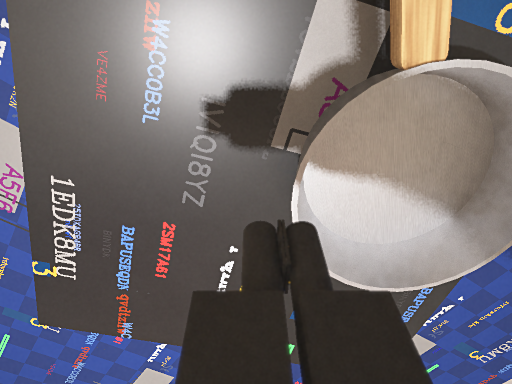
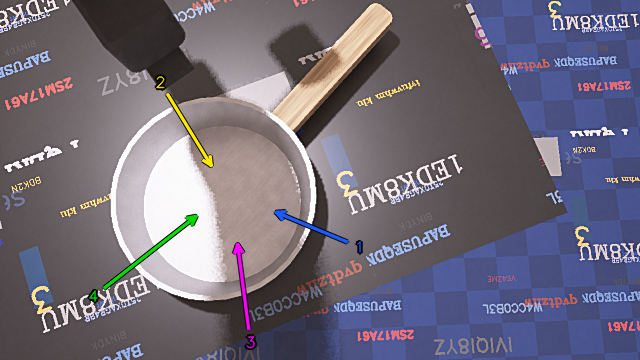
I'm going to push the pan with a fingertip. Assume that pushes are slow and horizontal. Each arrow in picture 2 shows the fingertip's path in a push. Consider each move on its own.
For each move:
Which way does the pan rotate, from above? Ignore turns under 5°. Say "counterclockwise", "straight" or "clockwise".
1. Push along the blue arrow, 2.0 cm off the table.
straight
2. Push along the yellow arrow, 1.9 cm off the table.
straight
